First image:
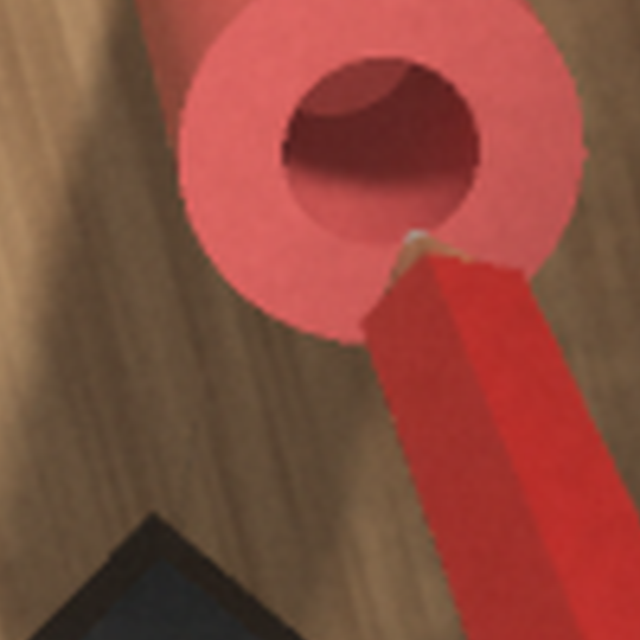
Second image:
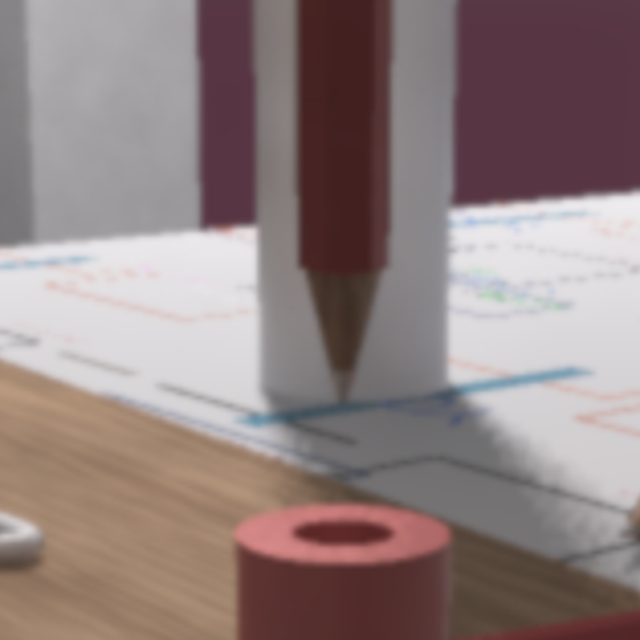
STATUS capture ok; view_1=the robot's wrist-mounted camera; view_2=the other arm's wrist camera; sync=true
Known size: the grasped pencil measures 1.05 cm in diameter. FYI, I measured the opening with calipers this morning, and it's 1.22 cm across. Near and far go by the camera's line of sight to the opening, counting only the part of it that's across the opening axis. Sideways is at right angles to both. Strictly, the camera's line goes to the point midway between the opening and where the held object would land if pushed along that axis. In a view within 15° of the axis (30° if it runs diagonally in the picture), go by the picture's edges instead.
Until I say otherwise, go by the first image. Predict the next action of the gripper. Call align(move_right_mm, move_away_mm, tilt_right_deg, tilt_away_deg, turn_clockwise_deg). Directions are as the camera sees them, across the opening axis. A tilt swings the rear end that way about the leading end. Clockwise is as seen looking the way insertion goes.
align(0.2, 0.0, 0, 0, 0)
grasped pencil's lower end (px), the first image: (414, 239)
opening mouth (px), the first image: (381, 151)
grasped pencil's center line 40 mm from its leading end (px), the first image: (533, 536)
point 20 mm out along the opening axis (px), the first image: (428, 265)
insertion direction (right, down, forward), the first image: [0.01, -0.18, 0.98]
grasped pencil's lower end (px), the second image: (342, 402)
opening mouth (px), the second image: (343, 532)
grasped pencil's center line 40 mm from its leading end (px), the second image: (344, 38)
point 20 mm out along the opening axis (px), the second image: (343, 362)
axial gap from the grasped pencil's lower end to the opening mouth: 15.4 mm
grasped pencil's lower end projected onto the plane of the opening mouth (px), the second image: (342, 533)
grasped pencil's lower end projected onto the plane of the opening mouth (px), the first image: (378, 153)
